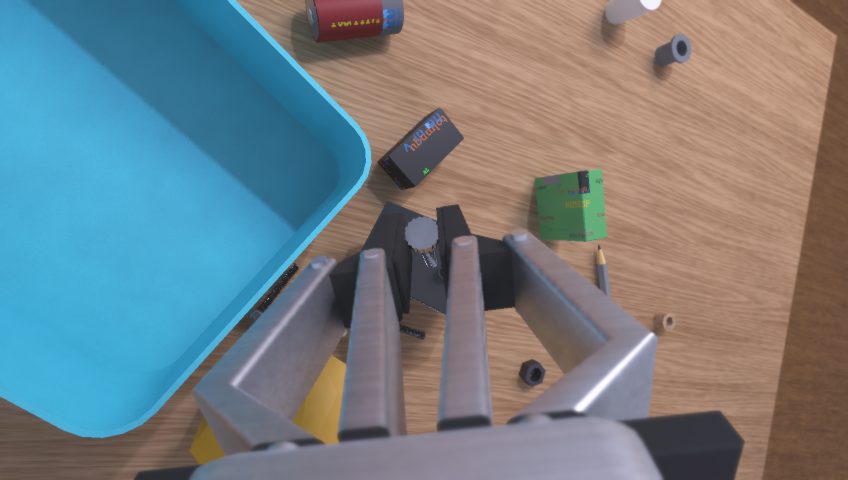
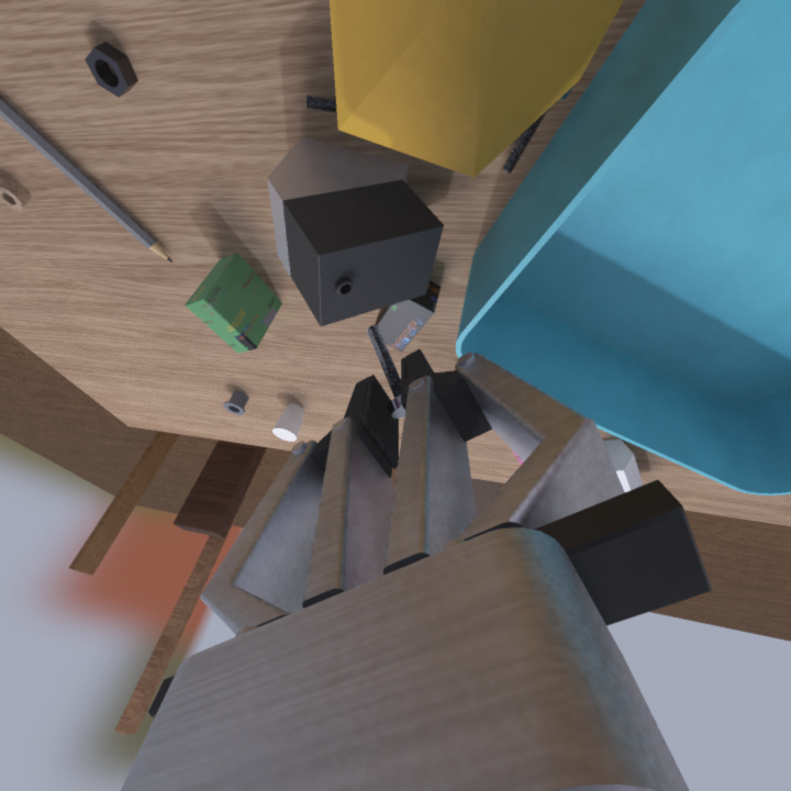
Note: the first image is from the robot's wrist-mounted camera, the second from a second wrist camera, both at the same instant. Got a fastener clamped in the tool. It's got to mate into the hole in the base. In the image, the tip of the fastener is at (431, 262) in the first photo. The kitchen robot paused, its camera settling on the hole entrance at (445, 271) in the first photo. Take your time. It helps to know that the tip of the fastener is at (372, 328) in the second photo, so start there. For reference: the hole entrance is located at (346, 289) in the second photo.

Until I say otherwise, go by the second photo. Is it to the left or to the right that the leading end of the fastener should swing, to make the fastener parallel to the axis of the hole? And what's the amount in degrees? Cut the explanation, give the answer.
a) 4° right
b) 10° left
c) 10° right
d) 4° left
b
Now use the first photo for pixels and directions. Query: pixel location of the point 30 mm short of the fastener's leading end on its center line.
(424, 239)
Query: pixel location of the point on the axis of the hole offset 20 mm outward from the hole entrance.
(434, 261)
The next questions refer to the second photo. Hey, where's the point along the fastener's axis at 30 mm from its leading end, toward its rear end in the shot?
(400, 394)
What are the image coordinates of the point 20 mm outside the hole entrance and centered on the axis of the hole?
(368, 322)
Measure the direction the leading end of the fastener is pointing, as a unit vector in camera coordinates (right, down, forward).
[-0.36, -0.86, 0.37]
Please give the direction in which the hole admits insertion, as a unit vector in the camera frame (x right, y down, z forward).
[-0.49, -0.77, 0.41]
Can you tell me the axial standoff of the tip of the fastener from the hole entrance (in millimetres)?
24.4 mm
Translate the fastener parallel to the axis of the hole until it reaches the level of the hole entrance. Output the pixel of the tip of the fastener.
(344, 287)
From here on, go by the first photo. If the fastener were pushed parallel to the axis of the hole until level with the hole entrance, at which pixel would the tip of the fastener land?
(444, 274)
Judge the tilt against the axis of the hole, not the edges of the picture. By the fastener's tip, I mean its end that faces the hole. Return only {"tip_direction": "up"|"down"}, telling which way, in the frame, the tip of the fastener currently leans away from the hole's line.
{"tip_direction": "down"}
